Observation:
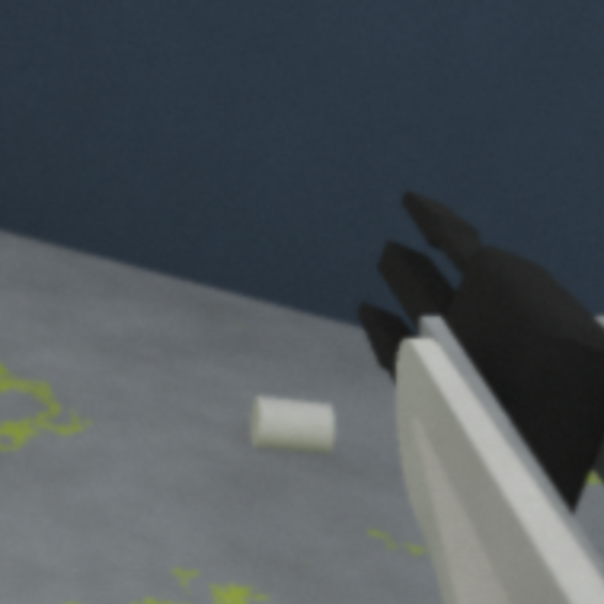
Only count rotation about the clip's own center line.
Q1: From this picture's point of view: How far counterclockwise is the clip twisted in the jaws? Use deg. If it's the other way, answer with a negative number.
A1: -22

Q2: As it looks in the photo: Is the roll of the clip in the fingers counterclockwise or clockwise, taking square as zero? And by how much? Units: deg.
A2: clockwise, 22°
